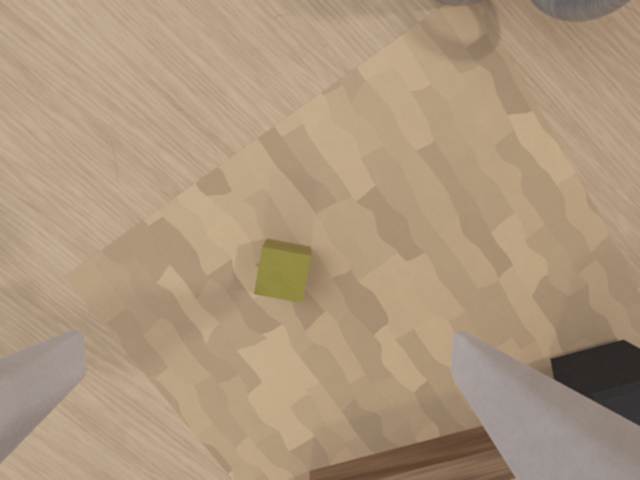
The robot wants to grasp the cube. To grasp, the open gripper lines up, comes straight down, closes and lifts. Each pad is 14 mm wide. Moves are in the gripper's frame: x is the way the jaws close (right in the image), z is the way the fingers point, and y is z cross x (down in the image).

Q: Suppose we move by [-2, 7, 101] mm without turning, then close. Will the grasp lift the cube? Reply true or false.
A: false

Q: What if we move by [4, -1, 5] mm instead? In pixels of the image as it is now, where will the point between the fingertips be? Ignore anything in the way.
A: [287, 343]

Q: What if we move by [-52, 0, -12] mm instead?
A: [56, 372]

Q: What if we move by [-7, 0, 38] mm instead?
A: [261, 307]

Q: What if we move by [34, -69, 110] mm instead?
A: [355, 131]

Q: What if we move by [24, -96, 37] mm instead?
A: [353, 29]

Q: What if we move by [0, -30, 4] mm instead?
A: [270, 245]

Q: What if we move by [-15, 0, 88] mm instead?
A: [254, 273]

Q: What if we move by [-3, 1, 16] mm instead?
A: [265, 332]
